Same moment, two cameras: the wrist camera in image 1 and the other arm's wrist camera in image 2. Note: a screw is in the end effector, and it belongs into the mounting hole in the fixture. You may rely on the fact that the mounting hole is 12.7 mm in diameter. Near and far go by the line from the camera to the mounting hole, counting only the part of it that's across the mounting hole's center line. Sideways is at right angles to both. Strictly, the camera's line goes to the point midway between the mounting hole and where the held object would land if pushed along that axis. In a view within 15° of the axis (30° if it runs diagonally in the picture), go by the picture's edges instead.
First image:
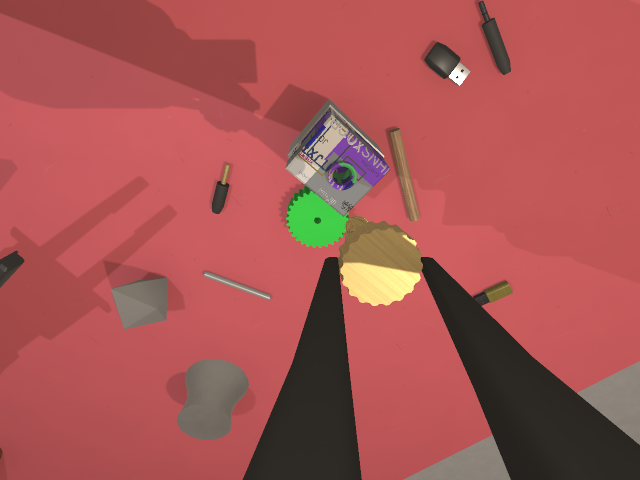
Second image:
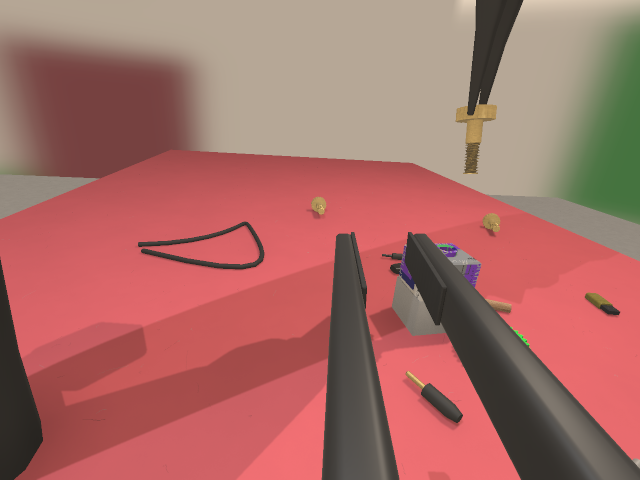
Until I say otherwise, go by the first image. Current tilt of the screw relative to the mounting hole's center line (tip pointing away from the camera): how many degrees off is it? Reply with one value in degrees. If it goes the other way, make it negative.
8
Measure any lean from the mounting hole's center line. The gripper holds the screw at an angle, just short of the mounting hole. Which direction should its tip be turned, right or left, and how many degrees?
Right, 6 degrees
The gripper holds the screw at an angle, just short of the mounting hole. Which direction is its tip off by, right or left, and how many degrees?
Left, 6 degrees
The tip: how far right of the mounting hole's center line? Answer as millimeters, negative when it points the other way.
2.3
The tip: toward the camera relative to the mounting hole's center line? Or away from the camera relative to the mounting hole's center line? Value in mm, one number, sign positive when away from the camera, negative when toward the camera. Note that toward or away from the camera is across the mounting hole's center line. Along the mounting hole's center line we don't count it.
4.2
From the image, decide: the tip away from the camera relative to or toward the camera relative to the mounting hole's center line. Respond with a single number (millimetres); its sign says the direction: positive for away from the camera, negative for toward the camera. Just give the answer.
4.2
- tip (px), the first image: [356, 227]
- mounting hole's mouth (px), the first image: [342, 176]
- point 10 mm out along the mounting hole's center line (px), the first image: [343, 181]
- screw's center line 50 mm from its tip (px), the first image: [381, 267]
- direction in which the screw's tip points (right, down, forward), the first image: [-0.08, -0.31, 0.95]
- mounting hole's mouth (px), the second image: [447, 248]
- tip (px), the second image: [470, 173]
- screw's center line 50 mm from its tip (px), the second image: [476, 108]
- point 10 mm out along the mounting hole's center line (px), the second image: [449, 237]
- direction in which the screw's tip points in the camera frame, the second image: [0.02, 0.97, 0.23]
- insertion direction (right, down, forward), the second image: [-0.07, 0.92, 0.38]
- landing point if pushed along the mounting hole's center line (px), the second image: [452, 248]
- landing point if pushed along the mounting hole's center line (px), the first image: [347, 182]
